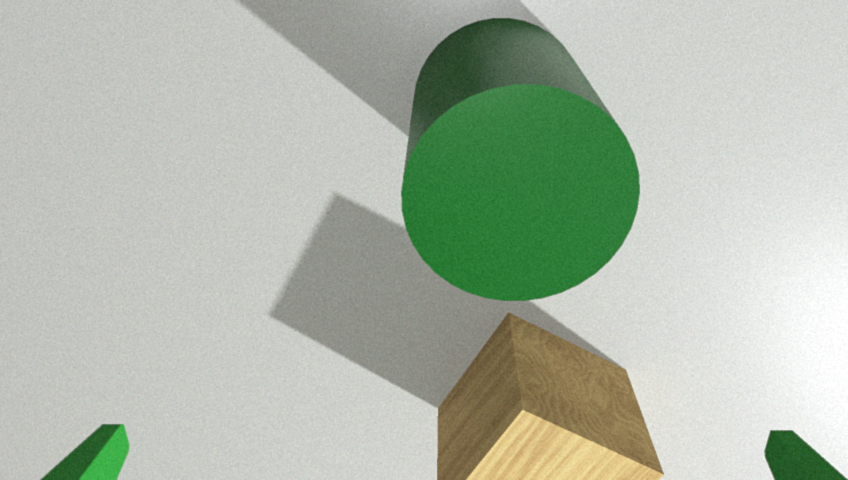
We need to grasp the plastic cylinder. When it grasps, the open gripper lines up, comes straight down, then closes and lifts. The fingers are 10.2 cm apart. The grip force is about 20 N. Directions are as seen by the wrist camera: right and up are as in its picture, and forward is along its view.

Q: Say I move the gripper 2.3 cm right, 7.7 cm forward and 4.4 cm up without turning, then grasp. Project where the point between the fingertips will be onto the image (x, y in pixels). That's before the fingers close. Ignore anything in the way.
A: (522, 192)

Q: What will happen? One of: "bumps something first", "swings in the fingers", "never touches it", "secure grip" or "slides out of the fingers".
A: secure grip

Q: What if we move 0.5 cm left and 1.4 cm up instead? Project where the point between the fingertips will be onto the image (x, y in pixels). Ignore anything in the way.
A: (412, 350)

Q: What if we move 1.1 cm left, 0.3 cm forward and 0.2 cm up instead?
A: (377, 424)

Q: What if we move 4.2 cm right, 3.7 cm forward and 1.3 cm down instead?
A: (635, 451)

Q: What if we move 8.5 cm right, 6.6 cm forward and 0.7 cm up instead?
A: (773, 338)
